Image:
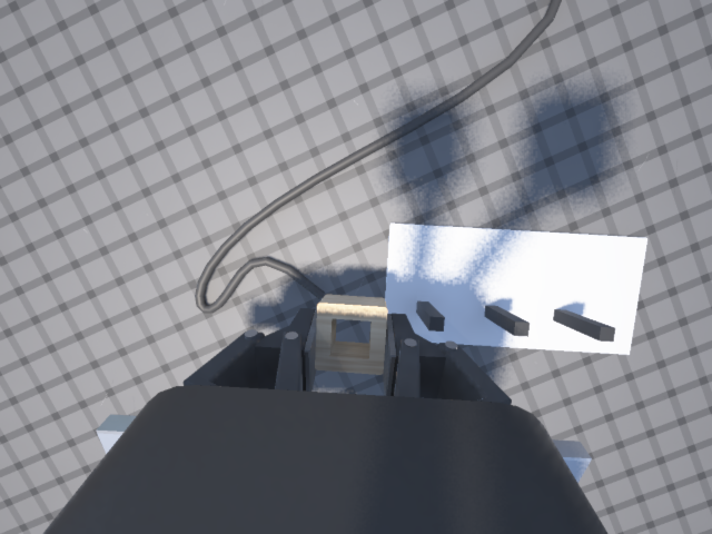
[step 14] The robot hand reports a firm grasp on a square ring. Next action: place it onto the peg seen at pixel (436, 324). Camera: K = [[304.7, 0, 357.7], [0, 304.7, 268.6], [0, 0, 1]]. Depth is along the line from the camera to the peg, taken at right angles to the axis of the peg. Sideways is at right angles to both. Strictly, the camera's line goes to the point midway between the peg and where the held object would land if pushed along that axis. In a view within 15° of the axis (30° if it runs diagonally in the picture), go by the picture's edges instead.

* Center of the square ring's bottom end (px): x=353, y=325
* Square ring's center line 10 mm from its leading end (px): x=351, y=332
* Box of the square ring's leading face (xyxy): [322, 293, 385, 356]
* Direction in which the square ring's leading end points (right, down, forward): [0.05, -0.11, 0.99]
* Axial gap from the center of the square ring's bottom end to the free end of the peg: 1.8 mm
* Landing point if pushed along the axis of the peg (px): x=353, y=324
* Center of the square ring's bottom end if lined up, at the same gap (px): x=437, y=325
